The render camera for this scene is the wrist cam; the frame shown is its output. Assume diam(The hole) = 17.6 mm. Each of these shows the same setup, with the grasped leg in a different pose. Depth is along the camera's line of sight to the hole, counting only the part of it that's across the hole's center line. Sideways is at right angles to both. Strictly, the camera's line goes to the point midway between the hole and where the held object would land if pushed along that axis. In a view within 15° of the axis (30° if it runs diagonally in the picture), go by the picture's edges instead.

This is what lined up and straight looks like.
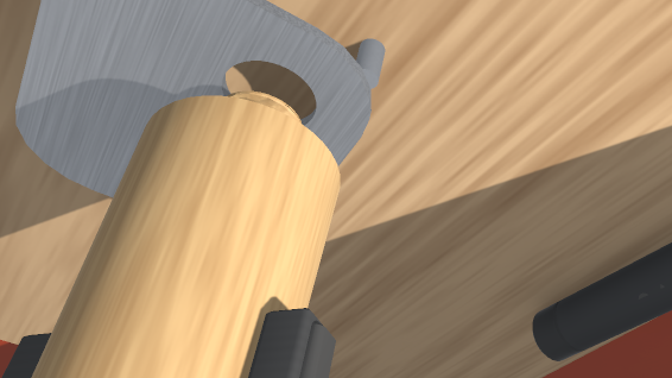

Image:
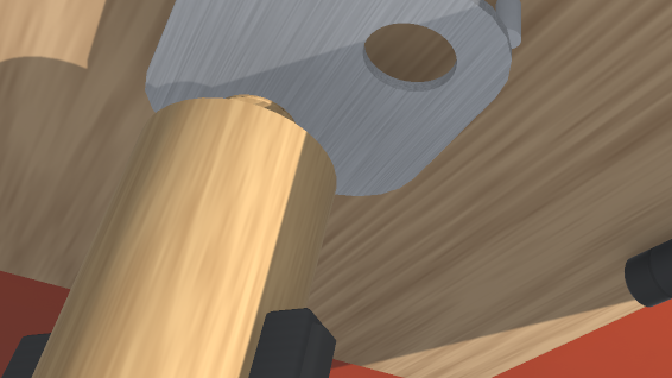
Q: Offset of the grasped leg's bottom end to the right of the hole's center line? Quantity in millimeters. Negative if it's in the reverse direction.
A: -25
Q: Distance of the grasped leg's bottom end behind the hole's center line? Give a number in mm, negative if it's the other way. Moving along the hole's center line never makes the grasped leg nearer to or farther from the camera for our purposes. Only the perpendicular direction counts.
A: +16

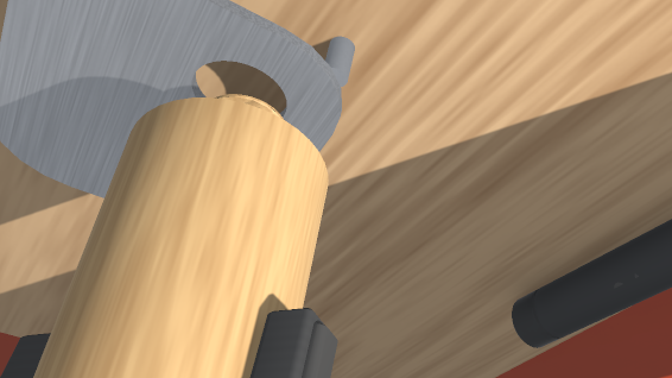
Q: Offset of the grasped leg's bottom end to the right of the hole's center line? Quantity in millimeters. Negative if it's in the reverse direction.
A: +2
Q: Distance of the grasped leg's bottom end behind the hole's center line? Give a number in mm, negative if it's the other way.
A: -2
